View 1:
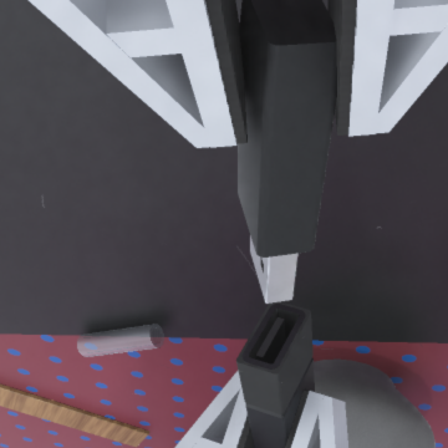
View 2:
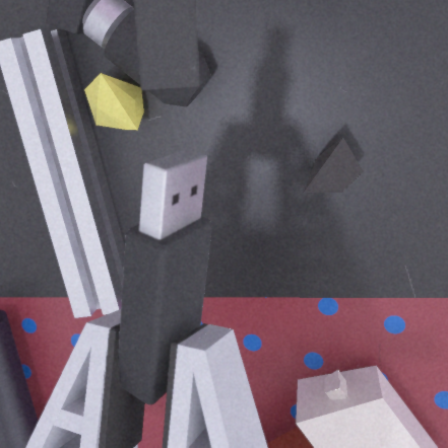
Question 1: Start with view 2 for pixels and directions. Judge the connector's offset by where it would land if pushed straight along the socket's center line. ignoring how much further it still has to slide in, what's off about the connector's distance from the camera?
it's too far

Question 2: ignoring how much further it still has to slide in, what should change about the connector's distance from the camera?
make it closer

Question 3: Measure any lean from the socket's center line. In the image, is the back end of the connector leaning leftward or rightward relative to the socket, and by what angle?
Leftward, 8°

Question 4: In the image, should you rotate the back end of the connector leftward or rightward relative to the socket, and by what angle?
Rightward, 8°

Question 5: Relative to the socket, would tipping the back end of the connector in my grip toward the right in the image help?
Yes
